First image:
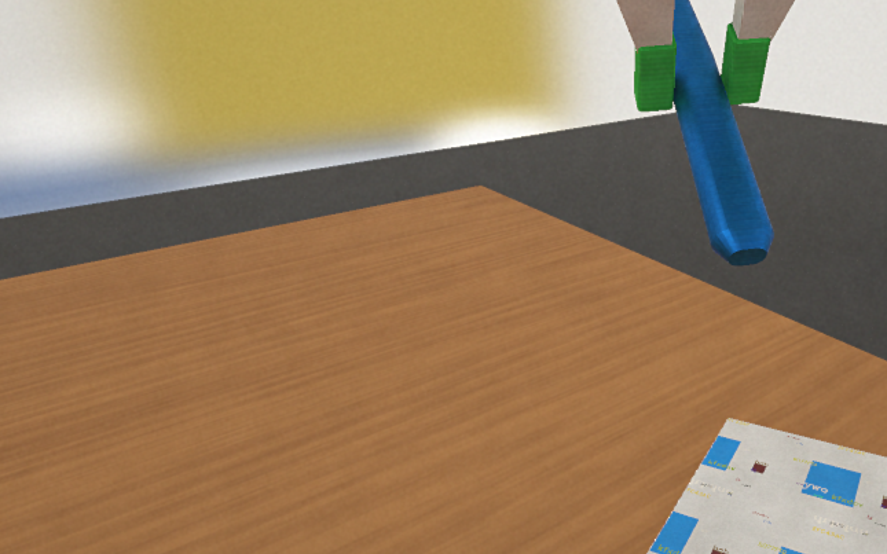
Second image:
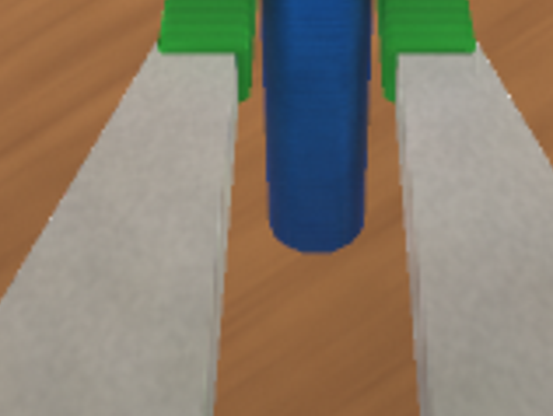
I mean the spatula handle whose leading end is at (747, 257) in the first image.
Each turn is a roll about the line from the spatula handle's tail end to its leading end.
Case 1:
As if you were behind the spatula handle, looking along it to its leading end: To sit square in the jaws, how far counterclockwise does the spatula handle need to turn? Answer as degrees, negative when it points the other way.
0

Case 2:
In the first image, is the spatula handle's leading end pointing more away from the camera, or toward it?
Toward
